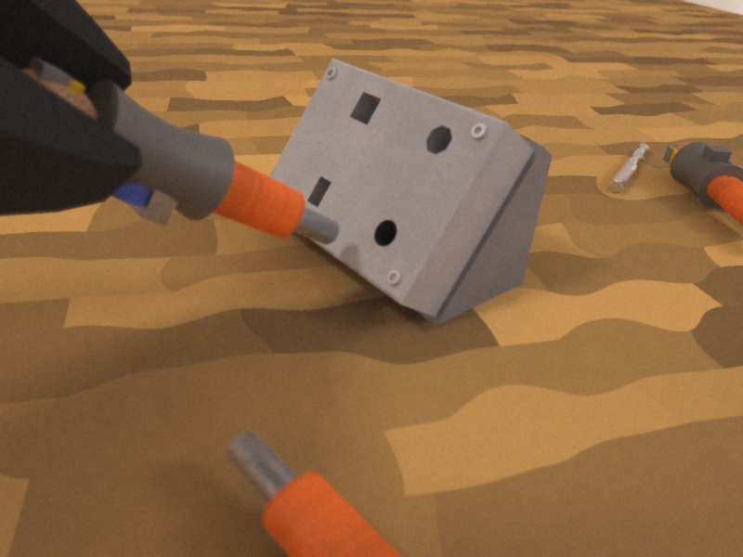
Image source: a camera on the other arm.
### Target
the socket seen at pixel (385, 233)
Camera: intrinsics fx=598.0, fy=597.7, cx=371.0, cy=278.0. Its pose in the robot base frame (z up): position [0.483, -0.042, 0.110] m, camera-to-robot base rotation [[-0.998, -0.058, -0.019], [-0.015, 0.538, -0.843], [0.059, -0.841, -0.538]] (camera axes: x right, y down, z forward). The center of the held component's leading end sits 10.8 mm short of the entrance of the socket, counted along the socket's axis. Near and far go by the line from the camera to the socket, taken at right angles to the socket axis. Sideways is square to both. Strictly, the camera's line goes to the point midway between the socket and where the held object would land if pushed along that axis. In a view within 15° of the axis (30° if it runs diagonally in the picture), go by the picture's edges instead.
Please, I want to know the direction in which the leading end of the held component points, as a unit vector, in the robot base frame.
[-0.62, -0.54, -0.57]
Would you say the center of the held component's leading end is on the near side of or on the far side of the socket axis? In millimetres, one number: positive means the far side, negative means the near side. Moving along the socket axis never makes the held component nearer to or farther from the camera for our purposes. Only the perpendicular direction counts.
11
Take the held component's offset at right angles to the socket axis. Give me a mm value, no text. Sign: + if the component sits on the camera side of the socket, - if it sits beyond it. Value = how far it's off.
-11
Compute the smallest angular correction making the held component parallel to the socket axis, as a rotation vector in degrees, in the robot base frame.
[1, 0, -1]
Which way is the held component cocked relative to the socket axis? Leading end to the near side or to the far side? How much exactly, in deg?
far side, 0.9°
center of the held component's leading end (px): (329, 232)
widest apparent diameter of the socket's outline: 28 px
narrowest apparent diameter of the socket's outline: 21 px
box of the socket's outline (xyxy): [374, 219, 396, 246]
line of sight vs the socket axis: 40.7°
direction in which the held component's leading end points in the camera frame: [0.59, 0.22, 0.77]
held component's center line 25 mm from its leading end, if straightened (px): (267, 204)
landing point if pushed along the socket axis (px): (352, 242)
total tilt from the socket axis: 1.2°
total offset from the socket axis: 13 mm
